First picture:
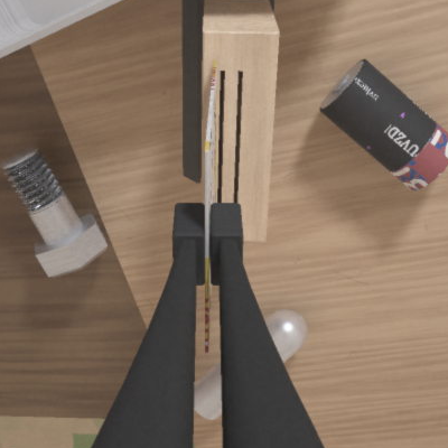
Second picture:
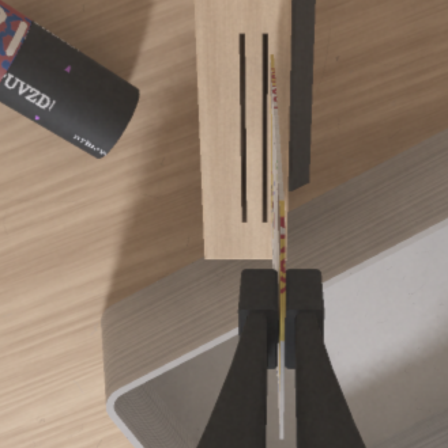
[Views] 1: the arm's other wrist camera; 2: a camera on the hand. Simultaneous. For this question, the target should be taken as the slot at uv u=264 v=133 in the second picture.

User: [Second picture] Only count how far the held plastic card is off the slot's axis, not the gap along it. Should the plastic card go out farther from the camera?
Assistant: No
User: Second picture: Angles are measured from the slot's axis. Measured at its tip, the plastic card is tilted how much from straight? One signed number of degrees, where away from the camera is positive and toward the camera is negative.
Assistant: -3.0°
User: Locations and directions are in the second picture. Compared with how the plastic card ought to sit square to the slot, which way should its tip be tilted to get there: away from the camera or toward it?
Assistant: Away from the camera
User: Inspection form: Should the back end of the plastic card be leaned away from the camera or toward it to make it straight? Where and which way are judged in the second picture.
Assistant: The back end should be leaned 3.0° toward the camera.
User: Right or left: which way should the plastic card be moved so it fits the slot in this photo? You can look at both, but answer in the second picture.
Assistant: left
